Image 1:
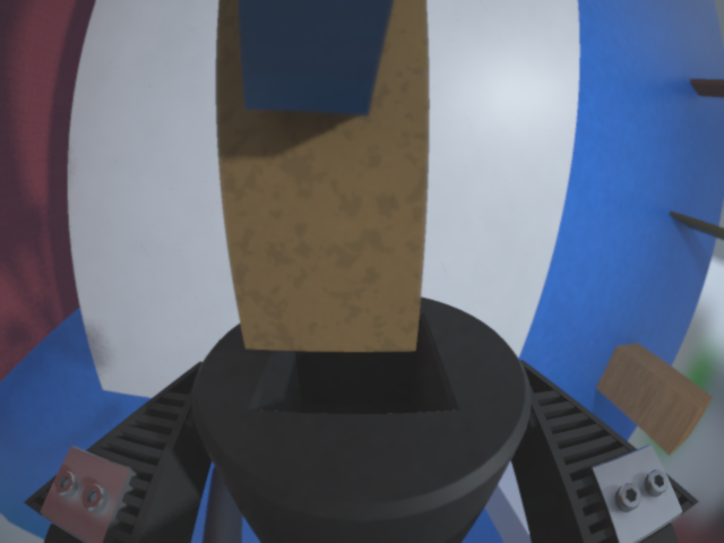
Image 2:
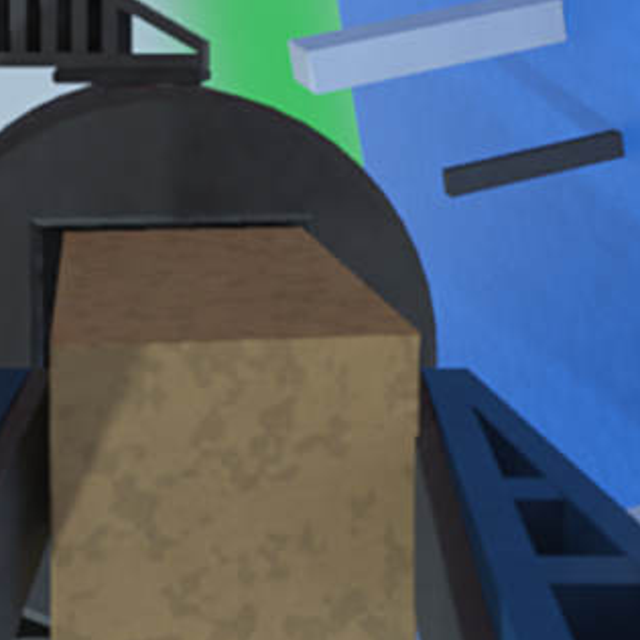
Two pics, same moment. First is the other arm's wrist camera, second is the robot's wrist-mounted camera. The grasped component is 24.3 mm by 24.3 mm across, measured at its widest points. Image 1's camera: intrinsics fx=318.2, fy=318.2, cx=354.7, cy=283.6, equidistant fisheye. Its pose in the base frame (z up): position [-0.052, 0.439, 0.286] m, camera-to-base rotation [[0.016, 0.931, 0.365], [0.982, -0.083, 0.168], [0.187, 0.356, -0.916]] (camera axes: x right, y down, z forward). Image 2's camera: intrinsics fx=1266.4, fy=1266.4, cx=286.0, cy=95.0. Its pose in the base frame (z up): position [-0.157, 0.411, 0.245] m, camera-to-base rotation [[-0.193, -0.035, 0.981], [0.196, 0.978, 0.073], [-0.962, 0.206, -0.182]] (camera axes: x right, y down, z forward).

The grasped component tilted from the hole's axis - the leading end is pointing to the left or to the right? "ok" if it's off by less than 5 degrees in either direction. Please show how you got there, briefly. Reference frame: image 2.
Leading end at (184, 347)
30 mm back along its center line: (212, 437)
If it were straight, that would be at (220, 435)
The difference has a component of 7.5 px to the left
At about 12.5 px/mm, that's 7.5 / 12.5 = 0.6 mm
Its back end leans asin(0.6 / 30) = 1° that way, so its leading end points to the right
So: ok
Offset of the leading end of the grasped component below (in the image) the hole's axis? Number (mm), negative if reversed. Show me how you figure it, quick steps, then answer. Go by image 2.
Leading end at (184, 347), hole at (176, 358)
Gap along the axis ≈ 8.7 mm
Pushed straight in, it lands at (177, 328)
Its miss has a component of 29.9 px toward the top of the picture
Scale that way ≈ 9.03 px/mm
Offset = 29.9 / 9.03 = 3.3 mm
So: -3.3
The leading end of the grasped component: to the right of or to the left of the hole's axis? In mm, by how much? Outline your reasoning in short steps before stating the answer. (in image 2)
Leading end at (184, 347), hole at (176, 358)
Gap along the axis ≈ 8.7 mm
Pushed straight in, it lands at (177, 328)
Its miss has a component of 0.8 px to the right
Scale that way ≈ 9.11 px/mm
Offset = 0.8 / 9.11 = 0.1 mm
So: 0.1 mm right
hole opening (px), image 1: (354, 352)
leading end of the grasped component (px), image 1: (334, 310)
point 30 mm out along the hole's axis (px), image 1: (351, 183)
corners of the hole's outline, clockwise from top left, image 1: (290, 314), (421, 314), (452, 406), (254, 405)
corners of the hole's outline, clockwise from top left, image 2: (37, 226), (310, 220), (309, 484), (39, 500)
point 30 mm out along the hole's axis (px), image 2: (207, 442)
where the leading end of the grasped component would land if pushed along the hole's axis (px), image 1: (336, 352)
